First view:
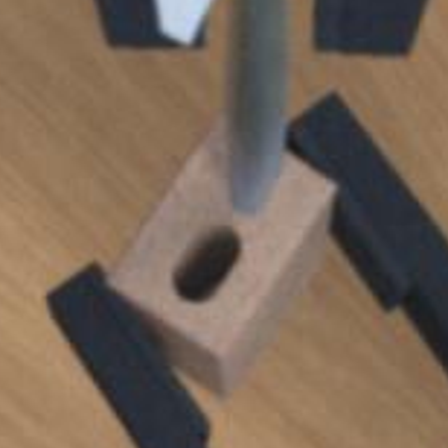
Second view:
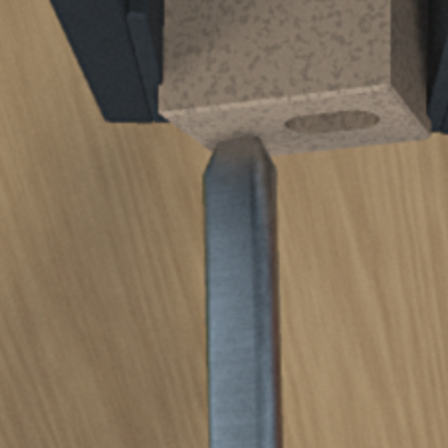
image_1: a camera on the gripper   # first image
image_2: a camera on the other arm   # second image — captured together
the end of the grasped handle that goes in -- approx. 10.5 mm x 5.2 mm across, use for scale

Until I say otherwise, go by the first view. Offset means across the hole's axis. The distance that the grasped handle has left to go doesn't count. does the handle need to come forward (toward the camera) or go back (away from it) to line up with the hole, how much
forward, 9.9 mm

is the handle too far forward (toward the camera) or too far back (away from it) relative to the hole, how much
too far back, 9.9 mm

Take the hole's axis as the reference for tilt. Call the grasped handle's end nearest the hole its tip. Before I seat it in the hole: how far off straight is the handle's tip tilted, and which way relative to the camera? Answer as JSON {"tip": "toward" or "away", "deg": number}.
{"tip": "away", "deg": 3}

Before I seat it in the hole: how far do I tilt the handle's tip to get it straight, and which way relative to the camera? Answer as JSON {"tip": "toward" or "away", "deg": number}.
{"tip": "toward", "deg": 3}

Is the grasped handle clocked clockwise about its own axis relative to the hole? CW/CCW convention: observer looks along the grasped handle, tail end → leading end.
no

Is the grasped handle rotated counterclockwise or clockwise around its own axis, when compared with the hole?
counterclockwise

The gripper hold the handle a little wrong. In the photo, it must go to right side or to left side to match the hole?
Left side

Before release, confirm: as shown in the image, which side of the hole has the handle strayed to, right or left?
Right
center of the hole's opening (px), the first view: (206, 263)
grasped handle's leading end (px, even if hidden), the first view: (257, 187)
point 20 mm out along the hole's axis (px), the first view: (200, 224)
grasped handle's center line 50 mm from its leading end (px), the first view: (256, 80)
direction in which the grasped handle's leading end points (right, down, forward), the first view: [-0.01, -0.04, 1.00]
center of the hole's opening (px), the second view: (332, 122)
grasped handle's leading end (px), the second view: (238, 142)
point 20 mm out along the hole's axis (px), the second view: (332, 281)
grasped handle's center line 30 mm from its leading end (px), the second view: (244, 372)
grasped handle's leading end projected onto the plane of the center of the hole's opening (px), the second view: (238, 132)
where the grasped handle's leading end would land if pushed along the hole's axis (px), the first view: (257, 189)
